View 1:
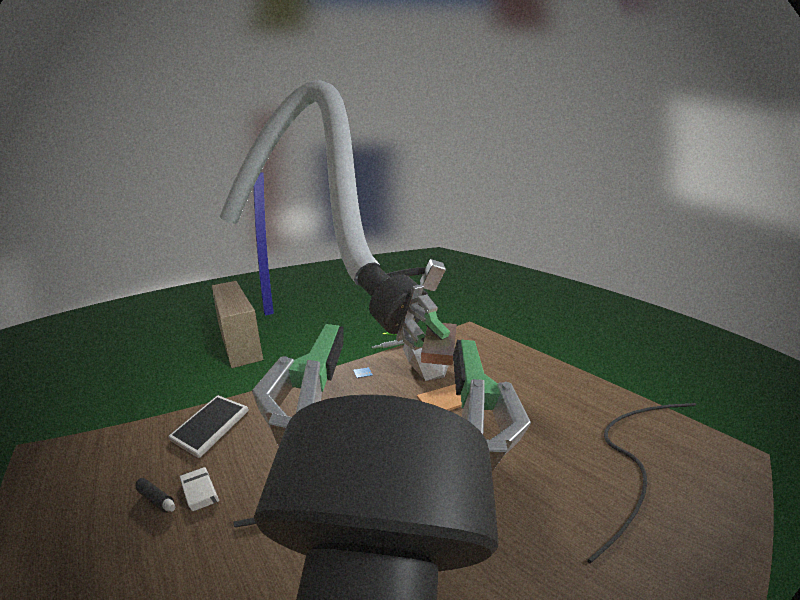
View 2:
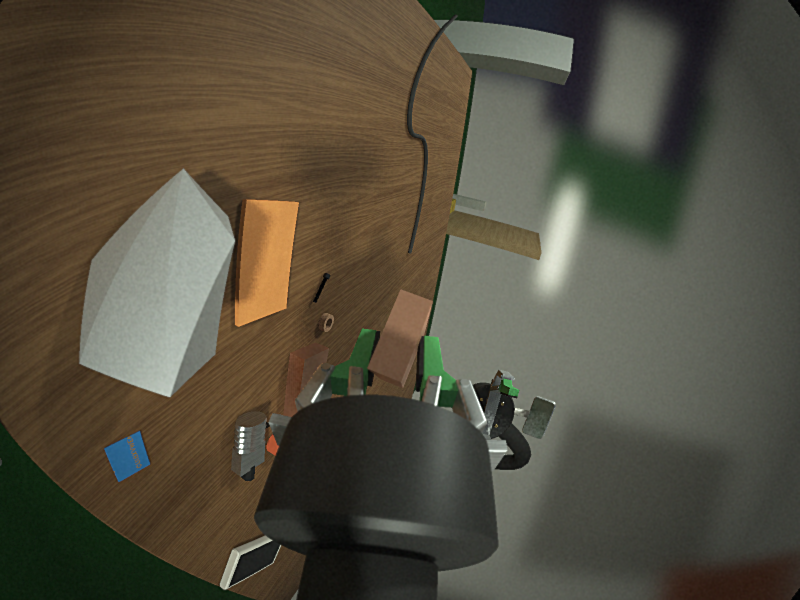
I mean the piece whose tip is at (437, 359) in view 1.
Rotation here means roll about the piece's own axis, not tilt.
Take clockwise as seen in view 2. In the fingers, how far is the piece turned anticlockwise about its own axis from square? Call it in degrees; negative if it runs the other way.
-15
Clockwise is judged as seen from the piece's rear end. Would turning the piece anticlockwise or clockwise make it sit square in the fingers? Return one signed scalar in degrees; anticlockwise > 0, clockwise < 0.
15
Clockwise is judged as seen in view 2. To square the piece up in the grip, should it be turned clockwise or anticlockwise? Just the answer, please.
anticlockwise
